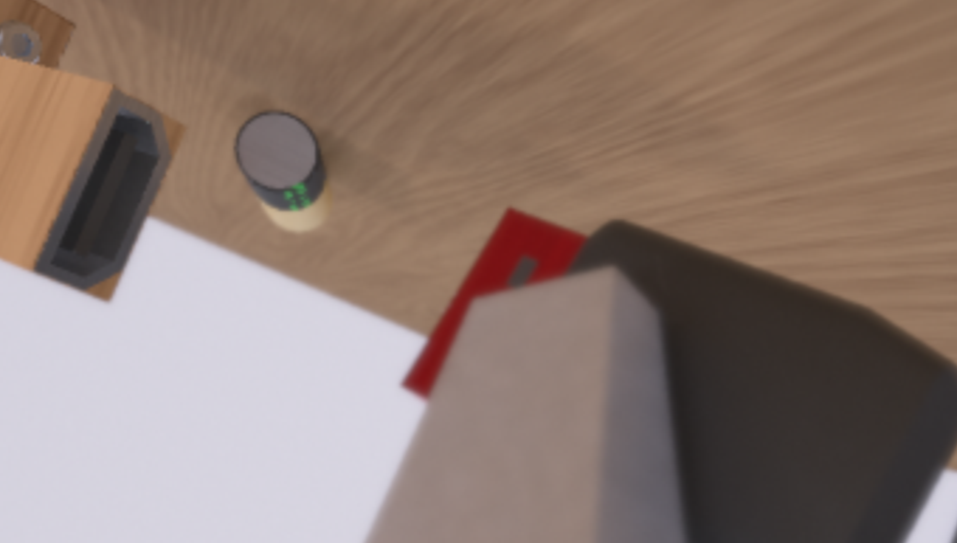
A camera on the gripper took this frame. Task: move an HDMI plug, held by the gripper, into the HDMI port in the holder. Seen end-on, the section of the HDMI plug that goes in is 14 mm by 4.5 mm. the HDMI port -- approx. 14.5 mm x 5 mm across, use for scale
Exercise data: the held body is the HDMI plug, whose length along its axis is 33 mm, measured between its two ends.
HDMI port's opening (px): [111, 197]
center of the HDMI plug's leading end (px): [469, 309]
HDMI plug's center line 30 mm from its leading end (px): [848, 476]
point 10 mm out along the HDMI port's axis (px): [181, 220]
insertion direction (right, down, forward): [-0.81, -0.30, 0.50]
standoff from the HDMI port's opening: 43.2 mm
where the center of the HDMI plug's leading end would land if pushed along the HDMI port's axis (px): [107, 189]
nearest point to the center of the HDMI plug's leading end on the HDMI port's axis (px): [472, 318]
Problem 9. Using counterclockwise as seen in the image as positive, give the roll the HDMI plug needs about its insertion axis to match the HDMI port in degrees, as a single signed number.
8
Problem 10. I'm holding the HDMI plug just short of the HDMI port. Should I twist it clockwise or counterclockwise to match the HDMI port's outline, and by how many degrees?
Counterclockwise, 8 degrees.
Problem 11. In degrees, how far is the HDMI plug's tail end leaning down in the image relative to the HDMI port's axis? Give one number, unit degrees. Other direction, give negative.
4
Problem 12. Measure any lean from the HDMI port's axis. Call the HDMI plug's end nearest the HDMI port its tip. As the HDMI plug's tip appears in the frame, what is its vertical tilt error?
Tip tilted up
